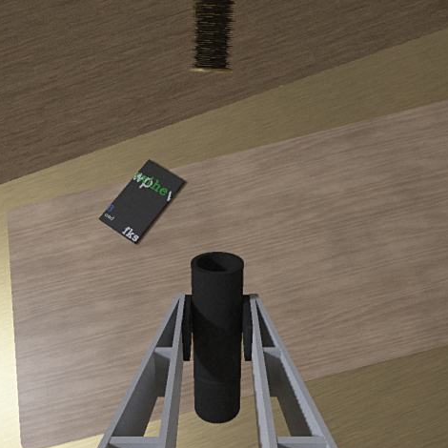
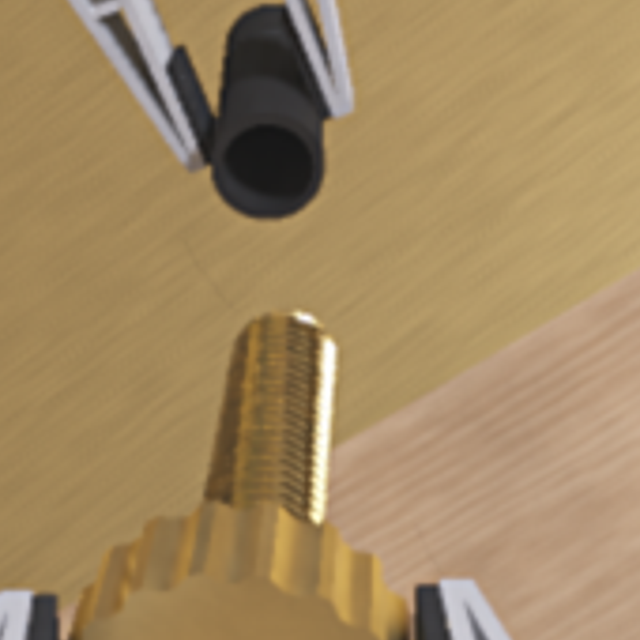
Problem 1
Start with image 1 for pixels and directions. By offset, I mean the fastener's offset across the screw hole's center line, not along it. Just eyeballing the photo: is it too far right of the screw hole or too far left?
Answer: It's too far left.
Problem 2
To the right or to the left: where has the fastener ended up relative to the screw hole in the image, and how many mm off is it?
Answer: To the left, 1.7 mm
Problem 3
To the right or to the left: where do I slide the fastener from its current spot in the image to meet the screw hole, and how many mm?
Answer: To the right, 1.7 mm
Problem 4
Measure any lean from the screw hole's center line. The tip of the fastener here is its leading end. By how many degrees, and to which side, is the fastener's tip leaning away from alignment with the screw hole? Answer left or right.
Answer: 2.9 degrees, left
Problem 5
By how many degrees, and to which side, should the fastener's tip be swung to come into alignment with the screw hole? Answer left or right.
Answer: 2.9 degrees, right
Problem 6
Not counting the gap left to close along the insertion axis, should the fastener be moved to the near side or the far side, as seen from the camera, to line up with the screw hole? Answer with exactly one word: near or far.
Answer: near
